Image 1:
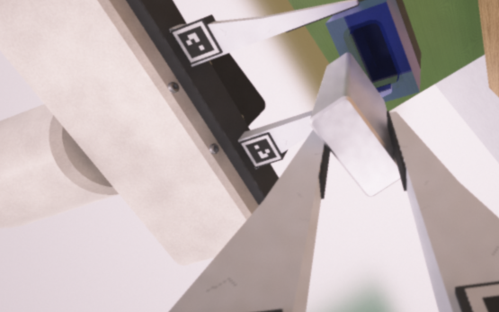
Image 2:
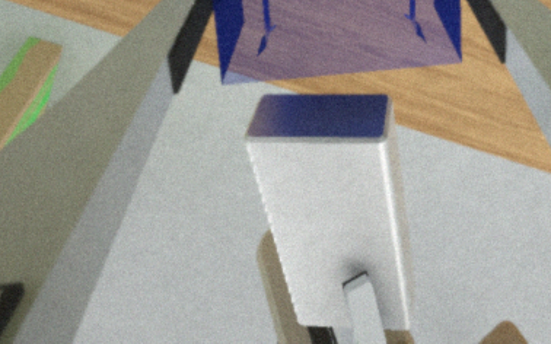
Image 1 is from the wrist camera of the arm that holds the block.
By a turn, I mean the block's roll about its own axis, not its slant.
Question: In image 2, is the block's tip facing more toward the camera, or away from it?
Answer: Toward

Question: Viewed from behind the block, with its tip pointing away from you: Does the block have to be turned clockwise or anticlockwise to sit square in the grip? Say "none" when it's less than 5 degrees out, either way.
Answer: Clockwise

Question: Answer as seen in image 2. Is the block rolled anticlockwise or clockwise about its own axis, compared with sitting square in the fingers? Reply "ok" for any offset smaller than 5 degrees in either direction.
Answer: Clockwise
